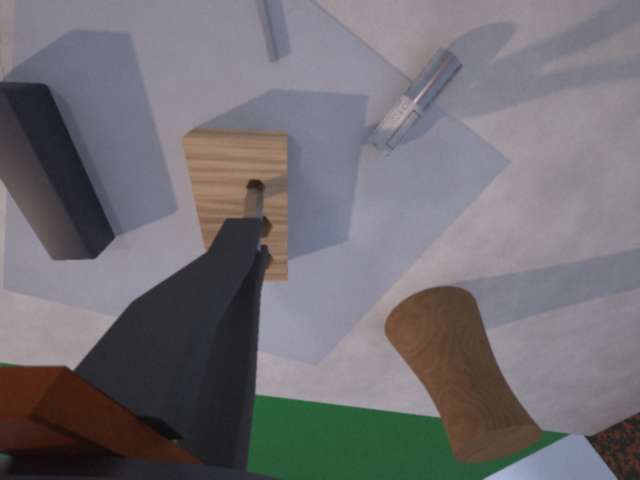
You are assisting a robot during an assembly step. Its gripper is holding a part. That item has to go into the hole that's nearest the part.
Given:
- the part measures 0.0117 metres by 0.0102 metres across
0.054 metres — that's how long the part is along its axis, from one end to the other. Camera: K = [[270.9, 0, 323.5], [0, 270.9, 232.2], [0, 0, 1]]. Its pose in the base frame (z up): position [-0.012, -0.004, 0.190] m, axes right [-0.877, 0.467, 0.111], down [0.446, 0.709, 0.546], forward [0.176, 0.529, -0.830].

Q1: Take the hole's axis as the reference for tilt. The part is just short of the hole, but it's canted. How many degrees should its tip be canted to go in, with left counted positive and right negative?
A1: -3°

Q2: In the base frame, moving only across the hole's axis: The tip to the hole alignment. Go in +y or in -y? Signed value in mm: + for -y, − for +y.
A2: 3

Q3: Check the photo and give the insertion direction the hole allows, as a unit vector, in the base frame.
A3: [0.00, 0.00, -1.00]

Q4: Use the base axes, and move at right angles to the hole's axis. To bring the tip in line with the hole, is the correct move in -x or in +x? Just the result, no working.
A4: -x

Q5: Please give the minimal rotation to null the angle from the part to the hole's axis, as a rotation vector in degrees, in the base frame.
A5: [6, -1, 0]

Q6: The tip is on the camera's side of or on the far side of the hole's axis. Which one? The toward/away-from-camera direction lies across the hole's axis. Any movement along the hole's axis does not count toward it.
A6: far side

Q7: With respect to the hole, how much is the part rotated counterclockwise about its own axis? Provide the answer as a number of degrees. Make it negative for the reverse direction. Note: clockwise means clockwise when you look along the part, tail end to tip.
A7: 7

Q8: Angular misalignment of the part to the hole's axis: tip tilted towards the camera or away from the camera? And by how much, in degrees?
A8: towards, 5°

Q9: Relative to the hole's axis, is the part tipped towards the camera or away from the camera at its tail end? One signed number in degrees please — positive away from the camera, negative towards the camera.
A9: 5
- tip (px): (254, 195)
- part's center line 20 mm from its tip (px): (252, 213)
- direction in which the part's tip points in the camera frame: [-0.14, -0.62, 0.77]
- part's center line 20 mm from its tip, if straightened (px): (250, 210)
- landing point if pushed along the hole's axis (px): (254, 194)
